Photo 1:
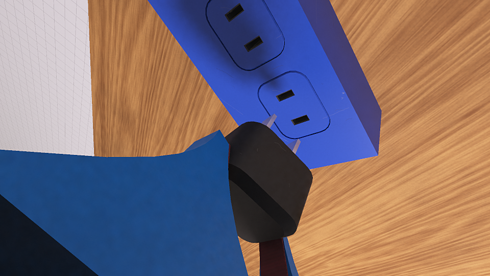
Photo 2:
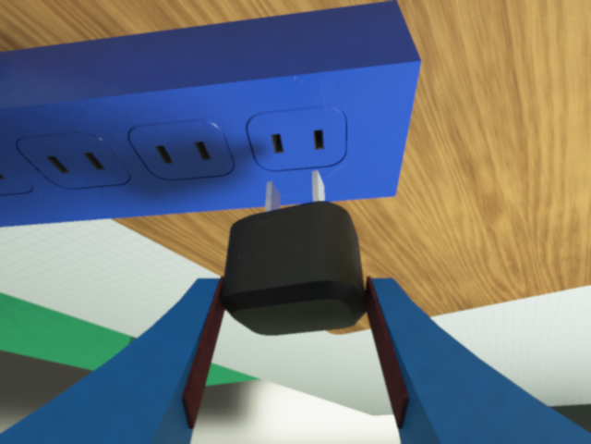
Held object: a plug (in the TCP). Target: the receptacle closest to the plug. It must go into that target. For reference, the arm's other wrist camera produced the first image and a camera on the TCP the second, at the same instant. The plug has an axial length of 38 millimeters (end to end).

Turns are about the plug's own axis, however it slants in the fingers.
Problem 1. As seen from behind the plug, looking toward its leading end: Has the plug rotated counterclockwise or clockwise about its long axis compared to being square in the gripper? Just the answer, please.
Counterclockwise
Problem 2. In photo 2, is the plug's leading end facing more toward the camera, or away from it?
Away
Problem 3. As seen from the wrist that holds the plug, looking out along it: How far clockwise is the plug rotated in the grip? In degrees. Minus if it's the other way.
-19
